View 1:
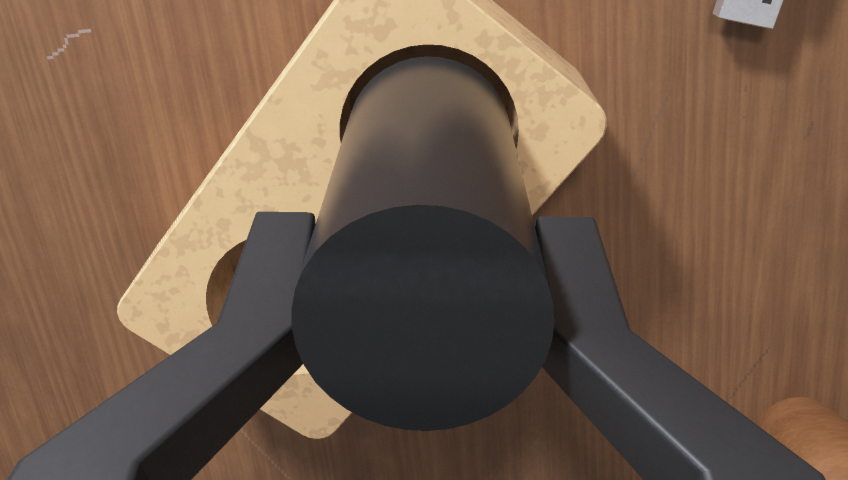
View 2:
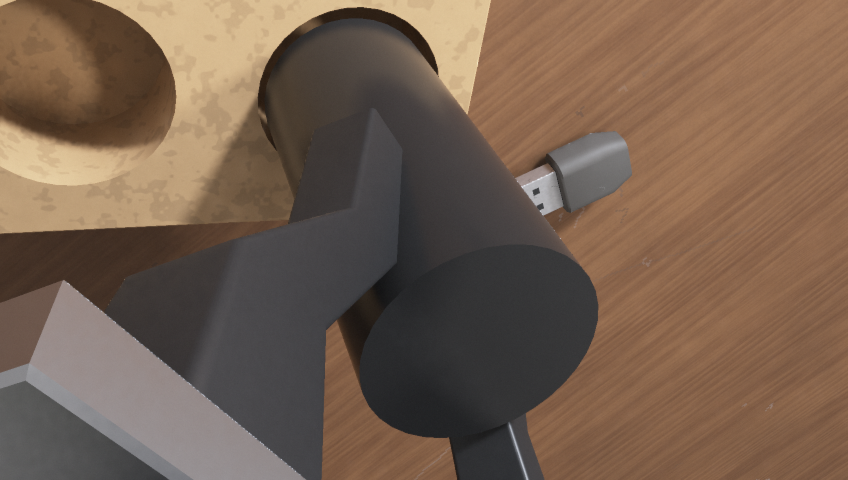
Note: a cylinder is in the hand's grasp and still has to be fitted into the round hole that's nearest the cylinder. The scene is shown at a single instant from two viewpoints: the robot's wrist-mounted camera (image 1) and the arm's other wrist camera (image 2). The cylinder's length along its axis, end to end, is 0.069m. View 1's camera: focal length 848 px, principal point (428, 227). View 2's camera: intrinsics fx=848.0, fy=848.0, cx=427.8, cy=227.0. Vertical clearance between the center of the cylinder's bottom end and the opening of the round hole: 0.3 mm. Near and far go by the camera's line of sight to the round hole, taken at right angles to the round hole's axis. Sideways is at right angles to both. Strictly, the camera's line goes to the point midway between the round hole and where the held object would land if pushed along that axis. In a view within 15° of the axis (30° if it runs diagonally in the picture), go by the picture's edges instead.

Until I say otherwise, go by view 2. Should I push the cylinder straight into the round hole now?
Yes. It's lined up and straight, so push it straight in.
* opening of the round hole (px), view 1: (429, 133)
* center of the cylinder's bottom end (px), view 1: (429, 137)
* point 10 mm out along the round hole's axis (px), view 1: (428, 151)
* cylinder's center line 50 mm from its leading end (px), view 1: (425, 253)
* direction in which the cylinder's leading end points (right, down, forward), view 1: [0.01, -0.42, 0.91]
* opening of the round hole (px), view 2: (351, 97)
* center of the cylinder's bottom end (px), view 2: (349, 99)
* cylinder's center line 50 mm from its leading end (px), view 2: (434, 257)
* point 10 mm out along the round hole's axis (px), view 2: (365, 122)
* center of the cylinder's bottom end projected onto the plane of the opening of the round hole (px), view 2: (348, 98)
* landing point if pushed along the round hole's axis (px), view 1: (429, 136)
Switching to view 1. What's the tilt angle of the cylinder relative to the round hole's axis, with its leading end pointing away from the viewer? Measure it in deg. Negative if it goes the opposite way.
0
